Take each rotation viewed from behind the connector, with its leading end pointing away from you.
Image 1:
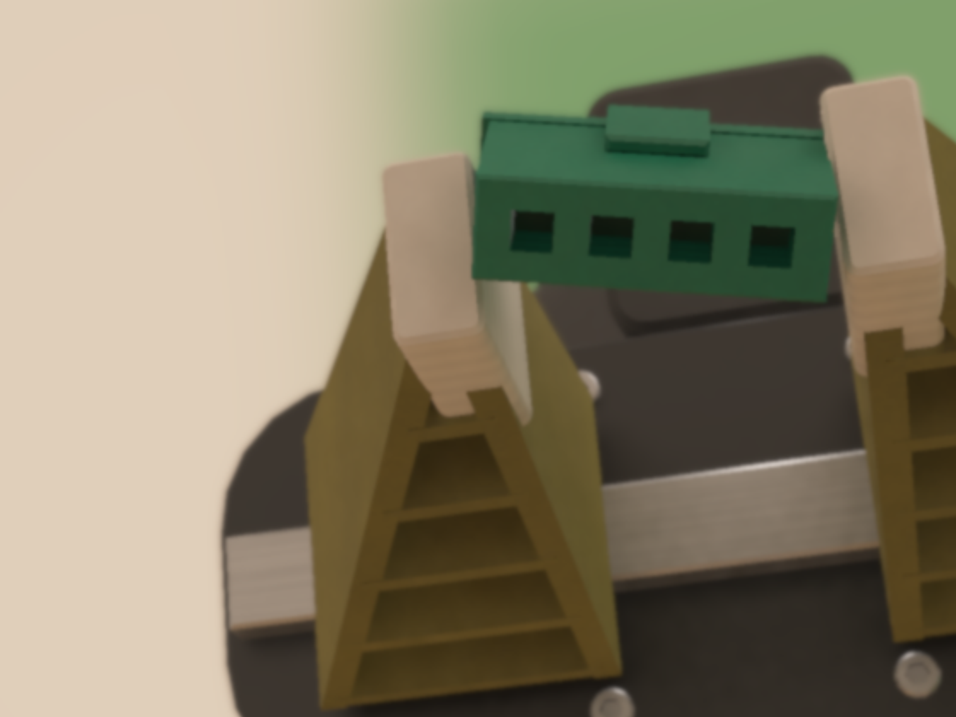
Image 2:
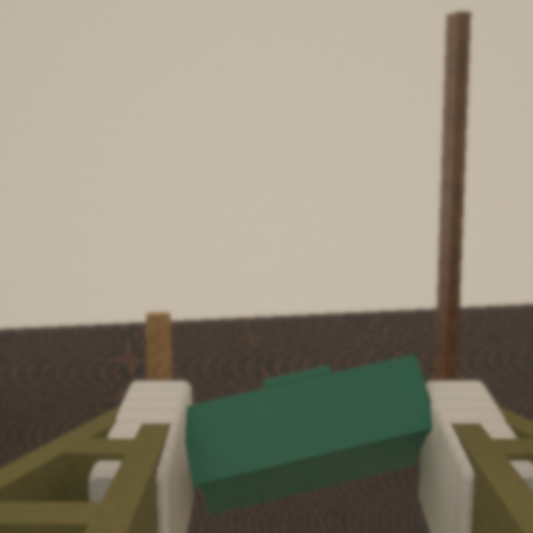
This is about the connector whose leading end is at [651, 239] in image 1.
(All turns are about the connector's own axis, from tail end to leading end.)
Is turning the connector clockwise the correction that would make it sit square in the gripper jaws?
Yes

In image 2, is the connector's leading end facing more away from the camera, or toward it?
Away

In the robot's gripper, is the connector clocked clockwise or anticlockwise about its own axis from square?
Anticlockwise
